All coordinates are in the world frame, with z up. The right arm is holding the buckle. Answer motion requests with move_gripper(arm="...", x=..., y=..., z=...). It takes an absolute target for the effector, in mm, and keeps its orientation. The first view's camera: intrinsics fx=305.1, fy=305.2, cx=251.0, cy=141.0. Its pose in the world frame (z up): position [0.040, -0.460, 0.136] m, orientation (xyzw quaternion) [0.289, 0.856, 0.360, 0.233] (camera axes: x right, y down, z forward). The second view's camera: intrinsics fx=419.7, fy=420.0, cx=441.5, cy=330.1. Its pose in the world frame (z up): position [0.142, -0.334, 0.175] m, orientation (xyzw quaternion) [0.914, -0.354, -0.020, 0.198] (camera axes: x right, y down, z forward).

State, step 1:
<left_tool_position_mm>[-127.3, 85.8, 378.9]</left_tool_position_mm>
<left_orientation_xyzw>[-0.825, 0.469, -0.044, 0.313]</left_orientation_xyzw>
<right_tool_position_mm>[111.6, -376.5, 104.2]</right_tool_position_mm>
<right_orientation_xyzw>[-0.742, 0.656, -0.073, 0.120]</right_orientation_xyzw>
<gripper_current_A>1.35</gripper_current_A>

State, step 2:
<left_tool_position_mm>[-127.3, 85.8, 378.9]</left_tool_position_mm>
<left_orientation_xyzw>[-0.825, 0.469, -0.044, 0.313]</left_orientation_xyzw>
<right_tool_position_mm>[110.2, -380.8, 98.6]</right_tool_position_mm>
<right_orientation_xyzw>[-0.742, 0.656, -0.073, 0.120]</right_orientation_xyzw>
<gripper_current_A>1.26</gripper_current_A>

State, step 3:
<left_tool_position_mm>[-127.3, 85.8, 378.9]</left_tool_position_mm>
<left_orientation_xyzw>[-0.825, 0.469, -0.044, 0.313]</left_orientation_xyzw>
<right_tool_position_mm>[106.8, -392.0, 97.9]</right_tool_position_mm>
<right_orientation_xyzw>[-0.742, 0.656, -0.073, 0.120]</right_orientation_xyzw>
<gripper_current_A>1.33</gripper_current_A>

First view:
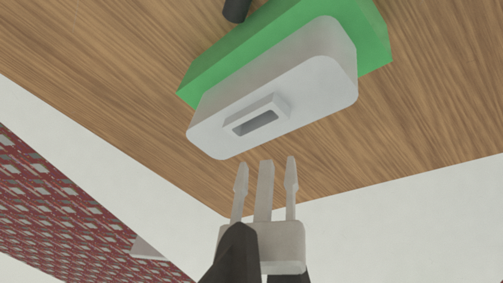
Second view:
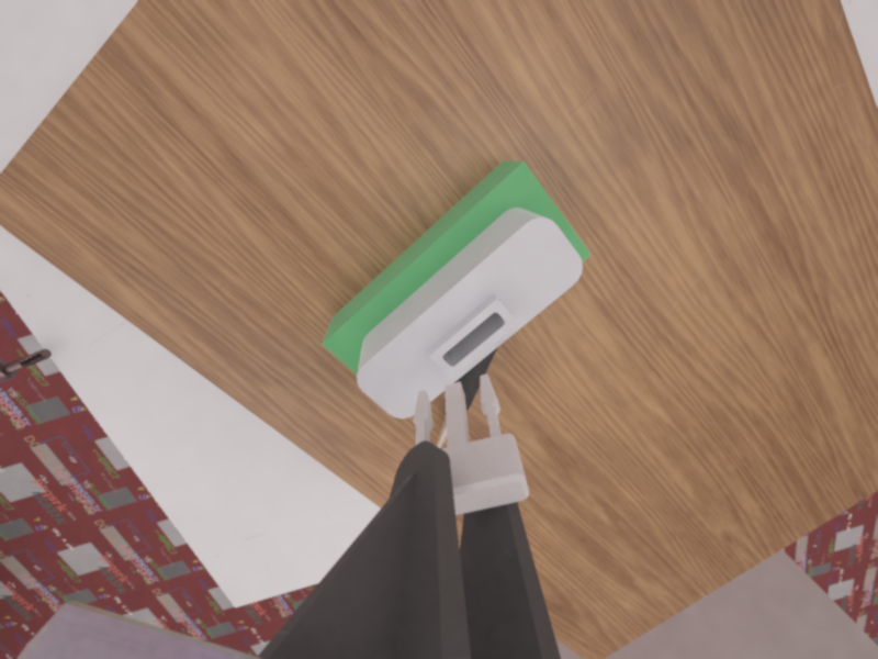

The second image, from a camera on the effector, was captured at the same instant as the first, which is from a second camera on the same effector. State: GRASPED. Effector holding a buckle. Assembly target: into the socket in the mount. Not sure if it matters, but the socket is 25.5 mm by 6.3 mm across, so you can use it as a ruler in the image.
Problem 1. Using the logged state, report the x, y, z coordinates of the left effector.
[-127.3, 85.8, 378.9]
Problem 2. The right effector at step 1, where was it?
[111.6, -376.5, 104.2]
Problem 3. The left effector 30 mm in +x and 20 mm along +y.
move_gripper(arm="left", x=-97.3, y=105.8, z=378.9)
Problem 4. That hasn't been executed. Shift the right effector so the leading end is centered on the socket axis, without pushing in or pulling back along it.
move_gripper(arm="right", x=117.7, y=-394.8, z=97.9)
